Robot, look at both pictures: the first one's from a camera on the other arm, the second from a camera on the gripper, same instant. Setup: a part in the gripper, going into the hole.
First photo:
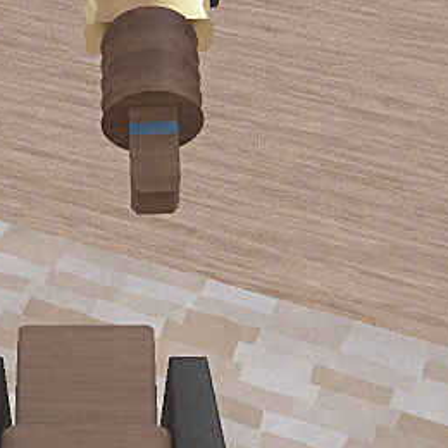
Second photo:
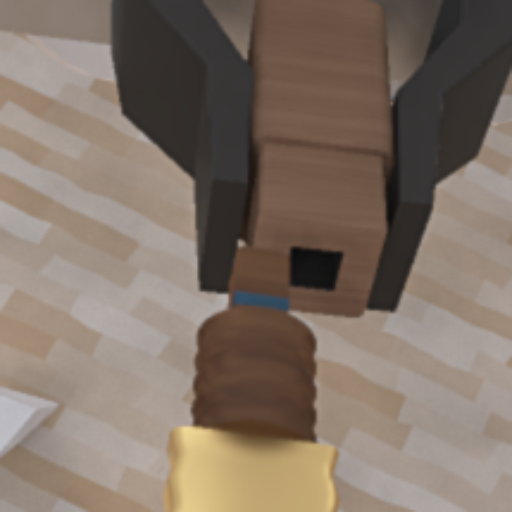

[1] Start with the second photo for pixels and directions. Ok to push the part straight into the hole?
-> Not yet. Twist the part 3 degrees anticlockwise, as seen from its back end. Move the part 7 mm to the right and 14 mm further from the camera. Then push it straight in.
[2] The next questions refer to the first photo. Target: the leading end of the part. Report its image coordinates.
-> (155, 203)
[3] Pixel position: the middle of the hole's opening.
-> (86, 355)
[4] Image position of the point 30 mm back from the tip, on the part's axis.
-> (148, 26)
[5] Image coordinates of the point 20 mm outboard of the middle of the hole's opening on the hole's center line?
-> (86, 228)
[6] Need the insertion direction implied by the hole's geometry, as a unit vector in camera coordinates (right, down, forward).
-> [0.00, 0.90, -0.43]
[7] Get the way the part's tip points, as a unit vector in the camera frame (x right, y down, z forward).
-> [0.00, 0.90, -0.43]
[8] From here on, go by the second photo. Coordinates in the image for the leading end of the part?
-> (259, 262)
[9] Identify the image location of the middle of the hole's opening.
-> (313, 269)
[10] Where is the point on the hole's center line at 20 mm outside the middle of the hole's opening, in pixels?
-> (313, 383)
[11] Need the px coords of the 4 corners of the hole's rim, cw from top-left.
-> (291, 246), (343, 252), (334, 291), (283, 285)
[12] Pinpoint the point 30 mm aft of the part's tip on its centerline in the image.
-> (252, 467)
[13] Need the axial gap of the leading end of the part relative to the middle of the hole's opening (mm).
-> 14 mm
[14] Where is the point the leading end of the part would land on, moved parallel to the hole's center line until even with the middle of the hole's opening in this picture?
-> (261, 181)
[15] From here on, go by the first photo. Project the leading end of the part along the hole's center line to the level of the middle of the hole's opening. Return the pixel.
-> (159, 302)
